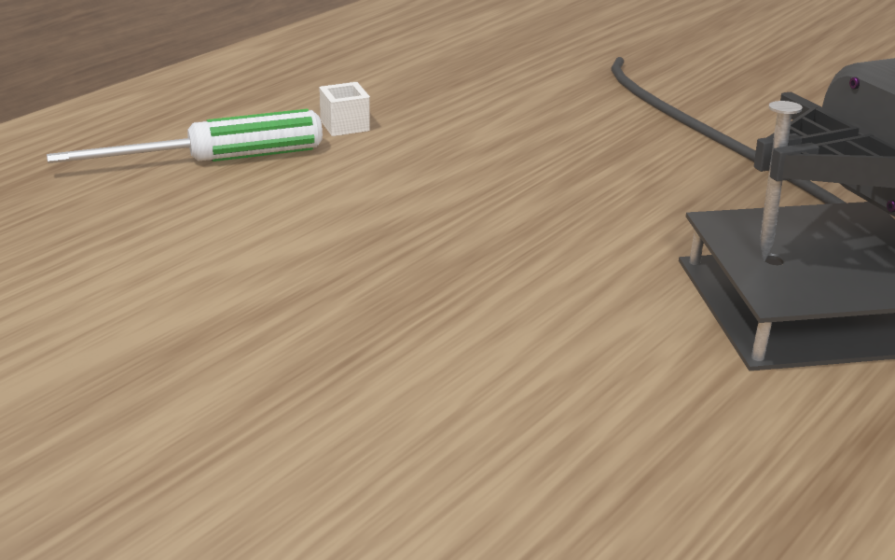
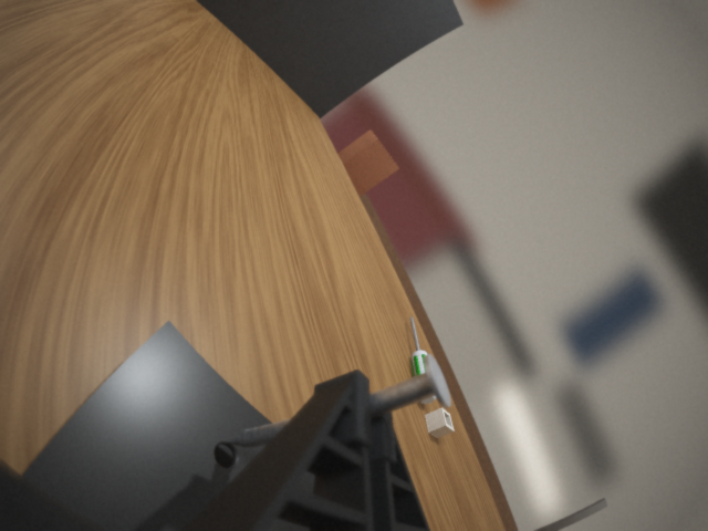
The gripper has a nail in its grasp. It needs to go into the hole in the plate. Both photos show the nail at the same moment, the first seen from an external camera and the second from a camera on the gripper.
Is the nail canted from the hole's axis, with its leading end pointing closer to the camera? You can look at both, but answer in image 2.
yes

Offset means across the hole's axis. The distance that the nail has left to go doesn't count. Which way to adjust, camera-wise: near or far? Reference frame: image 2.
Near.

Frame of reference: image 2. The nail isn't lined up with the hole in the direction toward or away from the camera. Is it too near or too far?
Too far

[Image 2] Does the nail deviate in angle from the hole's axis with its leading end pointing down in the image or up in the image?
up

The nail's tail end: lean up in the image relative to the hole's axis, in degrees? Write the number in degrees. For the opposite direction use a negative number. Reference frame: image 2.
-4
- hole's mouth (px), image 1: [773, 259]
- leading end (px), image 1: [764, 260]
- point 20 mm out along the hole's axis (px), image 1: [782, 217]
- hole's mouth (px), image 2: [226, 455]
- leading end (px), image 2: [230, 442]
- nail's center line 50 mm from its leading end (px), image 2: [370, 406]
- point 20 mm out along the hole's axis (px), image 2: [267, 445]
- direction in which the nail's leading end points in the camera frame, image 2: [-0.85, 0.46, 0.27]
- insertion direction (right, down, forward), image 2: [-0.79, 0.52, 0.31]
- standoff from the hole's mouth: 0.2 mm
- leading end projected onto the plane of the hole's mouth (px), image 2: [229, 442]
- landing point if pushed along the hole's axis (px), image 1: [763, 261]
